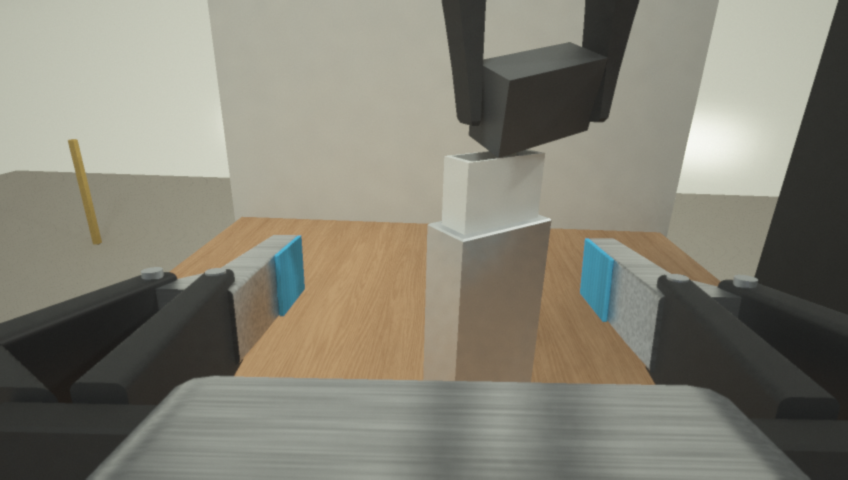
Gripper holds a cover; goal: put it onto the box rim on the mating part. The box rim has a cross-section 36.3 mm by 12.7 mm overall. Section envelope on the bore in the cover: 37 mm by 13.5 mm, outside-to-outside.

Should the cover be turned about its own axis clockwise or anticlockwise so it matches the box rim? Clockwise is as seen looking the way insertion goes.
anticlockwise
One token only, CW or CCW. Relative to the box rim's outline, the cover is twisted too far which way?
CW
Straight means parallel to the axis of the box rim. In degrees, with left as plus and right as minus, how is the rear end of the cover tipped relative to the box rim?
-4°
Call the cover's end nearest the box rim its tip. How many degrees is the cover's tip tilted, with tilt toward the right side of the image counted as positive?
-4°
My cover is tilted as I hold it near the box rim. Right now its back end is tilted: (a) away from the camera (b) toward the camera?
b
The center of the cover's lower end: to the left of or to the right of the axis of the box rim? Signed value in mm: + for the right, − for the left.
11
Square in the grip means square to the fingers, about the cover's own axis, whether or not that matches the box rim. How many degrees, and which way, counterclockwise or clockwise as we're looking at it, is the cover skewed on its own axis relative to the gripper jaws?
18 degrees counterclockwise
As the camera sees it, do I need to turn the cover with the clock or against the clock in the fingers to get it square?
with
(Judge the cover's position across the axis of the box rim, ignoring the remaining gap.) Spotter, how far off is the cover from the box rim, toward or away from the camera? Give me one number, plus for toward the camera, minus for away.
-11 mm
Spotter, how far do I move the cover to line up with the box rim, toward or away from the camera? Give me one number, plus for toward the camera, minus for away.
+11 mm
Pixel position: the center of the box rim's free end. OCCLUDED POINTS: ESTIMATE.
(496, 154)
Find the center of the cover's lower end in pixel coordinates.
(528, 133)
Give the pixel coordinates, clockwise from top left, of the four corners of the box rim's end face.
(444, 156), (519, 147), (545, 152), (468, 162)
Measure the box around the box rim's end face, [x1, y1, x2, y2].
[444, 147, 545, 162]
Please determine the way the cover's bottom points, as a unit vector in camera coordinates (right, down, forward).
[-0.02, 0.76, 0.65]
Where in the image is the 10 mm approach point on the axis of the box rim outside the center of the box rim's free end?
(498, 125)
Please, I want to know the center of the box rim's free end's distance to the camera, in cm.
16.9 cm
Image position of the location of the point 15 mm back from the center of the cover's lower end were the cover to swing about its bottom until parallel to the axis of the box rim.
(533, 90)
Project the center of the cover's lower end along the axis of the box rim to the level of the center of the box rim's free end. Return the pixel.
(527, 150)
